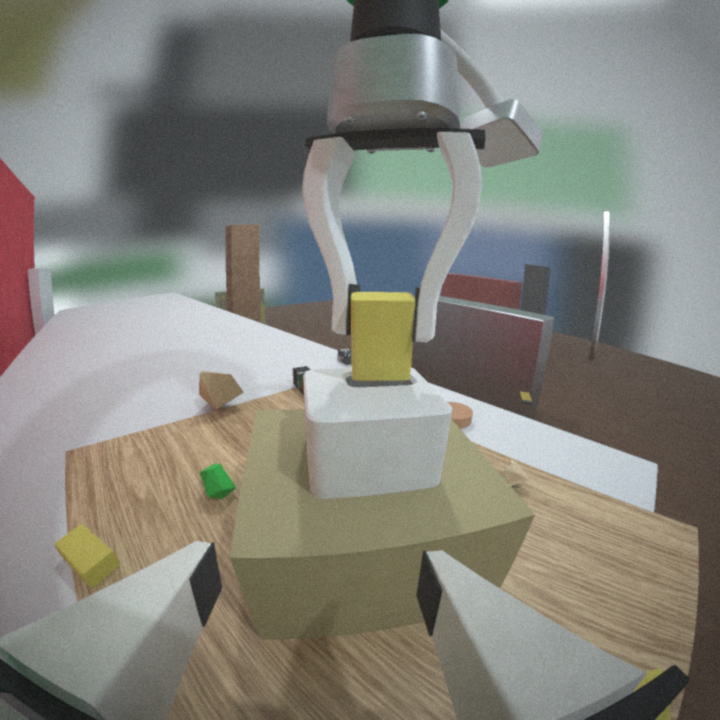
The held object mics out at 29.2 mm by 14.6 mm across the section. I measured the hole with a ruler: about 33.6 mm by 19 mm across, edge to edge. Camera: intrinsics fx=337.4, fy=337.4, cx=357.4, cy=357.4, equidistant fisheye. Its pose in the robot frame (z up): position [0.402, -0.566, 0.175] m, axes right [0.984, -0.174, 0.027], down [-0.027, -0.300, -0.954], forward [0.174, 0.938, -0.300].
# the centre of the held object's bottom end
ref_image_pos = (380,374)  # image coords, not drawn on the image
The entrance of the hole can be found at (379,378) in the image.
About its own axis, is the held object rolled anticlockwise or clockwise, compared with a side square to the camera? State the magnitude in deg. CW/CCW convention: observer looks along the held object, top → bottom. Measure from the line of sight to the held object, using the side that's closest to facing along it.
anticlockwise, 4°
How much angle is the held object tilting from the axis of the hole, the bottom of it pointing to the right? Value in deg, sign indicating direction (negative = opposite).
1
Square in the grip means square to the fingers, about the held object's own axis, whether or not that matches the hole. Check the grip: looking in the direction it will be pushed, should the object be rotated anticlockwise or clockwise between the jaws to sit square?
It should be rotated clockwise between the jaws.
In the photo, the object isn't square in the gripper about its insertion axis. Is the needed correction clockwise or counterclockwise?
Clockwise
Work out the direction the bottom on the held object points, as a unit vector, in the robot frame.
[0.06, 0.13, -0.99]
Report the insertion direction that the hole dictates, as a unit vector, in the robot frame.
[0.00, 0.00, -1.00]
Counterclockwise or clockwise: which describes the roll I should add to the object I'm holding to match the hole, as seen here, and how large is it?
Counterclockwise, 10°.
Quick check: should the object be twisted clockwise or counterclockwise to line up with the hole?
counterclockwise
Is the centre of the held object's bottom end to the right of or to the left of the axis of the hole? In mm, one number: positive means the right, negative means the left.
0.7
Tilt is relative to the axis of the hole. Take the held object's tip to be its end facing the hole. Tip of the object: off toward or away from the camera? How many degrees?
Away, 8°
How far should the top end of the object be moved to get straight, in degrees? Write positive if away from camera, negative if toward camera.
+8°
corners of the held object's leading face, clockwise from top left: (353,368), (406,367), (409,380), (352,380)
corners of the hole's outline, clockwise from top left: (344,372), (404,370), (416,383), (349,386)
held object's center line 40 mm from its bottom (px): (382,297)
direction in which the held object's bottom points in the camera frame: [0.01, 0.90, 0.43]
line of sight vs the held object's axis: 62°
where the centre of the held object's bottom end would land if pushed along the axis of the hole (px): (380,378)
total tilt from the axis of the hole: 8°
